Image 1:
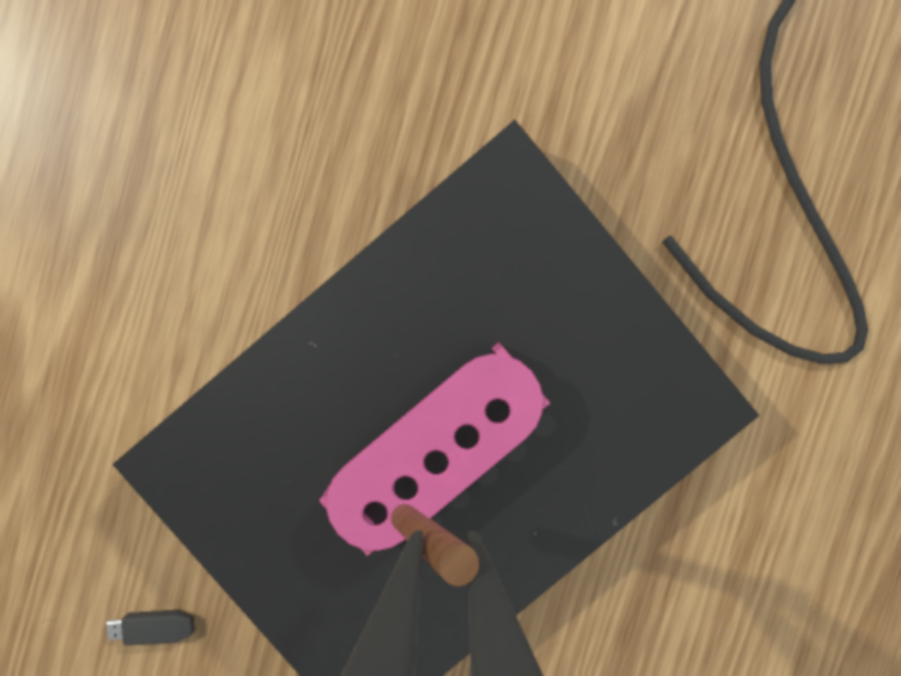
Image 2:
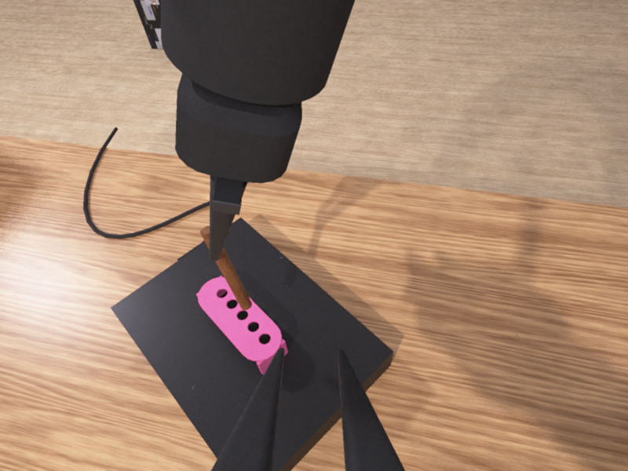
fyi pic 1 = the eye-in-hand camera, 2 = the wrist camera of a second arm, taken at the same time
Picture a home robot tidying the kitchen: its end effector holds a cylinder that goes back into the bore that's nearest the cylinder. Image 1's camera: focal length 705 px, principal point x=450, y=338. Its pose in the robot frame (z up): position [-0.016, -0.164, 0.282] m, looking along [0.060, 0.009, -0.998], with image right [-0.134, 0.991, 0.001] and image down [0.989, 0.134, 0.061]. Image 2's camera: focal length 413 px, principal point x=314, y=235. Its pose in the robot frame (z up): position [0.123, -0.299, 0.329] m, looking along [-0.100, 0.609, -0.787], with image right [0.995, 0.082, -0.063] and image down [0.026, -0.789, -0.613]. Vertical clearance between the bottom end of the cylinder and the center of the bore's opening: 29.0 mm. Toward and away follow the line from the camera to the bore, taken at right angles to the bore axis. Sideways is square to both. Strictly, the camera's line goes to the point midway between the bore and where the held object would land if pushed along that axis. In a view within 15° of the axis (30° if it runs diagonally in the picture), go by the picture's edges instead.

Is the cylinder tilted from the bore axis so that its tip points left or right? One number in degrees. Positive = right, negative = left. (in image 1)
-10.4
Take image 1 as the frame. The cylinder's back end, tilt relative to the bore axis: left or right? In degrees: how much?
Right, 10.4°
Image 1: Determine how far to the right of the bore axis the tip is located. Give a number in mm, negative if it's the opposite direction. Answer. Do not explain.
1.5
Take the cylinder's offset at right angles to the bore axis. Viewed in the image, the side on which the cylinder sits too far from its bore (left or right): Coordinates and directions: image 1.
Right
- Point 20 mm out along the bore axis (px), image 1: x=401, y=506
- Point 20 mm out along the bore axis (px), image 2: x=248, y=313
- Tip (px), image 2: x=246, y=305
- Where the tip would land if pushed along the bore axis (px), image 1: x=409, y=490
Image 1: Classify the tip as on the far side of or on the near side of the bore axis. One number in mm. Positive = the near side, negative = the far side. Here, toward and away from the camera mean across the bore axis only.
-0.2
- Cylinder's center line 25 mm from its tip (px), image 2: x=233, y=280
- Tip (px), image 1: x=404, y=517
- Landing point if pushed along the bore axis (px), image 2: x=254, y=324
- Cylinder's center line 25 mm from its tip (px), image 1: x=419, y=531
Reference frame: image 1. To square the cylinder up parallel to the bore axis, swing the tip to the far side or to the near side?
Near side
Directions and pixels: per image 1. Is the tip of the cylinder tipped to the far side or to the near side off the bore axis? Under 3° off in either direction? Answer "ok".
Far side
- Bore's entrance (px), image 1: x=405, y=488
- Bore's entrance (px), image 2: x=253, y=326
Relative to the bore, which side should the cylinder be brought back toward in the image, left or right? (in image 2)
Left
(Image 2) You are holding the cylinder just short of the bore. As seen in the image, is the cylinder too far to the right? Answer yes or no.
Yes
